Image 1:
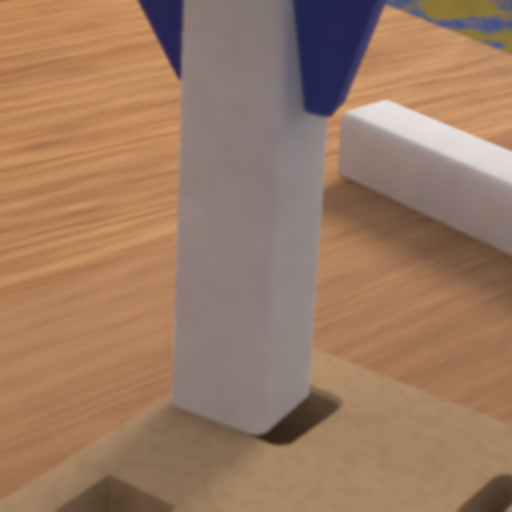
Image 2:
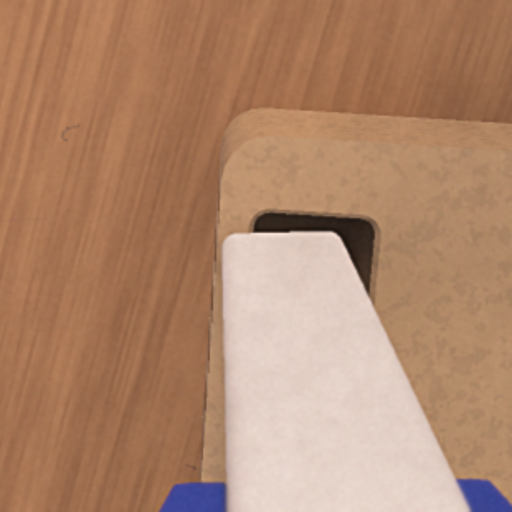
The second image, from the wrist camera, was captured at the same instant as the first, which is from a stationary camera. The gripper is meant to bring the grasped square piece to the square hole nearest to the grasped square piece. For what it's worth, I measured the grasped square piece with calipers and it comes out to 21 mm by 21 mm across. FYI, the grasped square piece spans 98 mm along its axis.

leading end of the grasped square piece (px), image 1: (240, 396)
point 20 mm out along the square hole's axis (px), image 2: (324, 320)
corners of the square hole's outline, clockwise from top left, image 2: (254, 212), (377, 220), (366, 336), (246, 328)
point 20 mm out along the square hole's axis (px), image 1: (273, 313)
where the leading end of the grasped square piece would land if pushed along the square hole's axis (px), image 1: (240, 401)
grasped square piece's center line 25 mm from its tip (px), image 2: (296, 352)
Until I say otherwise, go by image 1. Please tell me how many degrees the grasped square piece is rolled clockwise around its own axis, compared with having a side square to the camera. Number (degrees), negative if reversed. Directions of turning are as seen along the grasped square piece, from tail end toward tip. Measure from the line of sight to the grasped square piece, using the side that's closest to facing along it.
+30
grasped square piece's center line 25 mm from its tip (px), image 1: (246, 282)
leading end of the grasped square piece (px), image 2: (283, 290)
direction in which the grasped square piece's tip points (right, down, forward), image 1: [-0.01, 0.91, 0.40]
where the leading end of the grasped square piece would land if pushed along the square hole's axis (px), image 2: (282, 288)
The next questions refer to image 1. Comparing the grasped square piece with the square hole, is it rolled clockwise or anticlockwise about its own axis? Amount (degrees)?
5° anticlockwise
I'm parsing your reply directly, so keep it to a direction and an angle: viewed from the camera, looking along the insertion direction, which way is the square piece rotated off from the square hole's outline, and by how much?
counterclockwise 5°
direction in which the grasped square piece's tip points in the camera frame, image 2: [0.02, -0.15, 0.99]
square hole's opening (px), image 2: (311, 275)
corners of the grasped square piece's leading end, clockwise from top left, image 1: (166, 402), (223, 358), (314, 390), (259, 437)
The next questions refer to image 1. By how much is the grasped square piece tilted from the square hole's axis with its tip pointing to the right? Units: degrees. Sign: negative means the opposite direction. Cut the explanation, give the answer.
0
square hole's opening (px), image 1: (268, 404)
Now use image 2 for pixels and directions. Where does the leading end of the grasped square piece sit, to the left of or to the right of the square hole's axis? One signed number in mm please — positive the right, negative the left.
-5.4
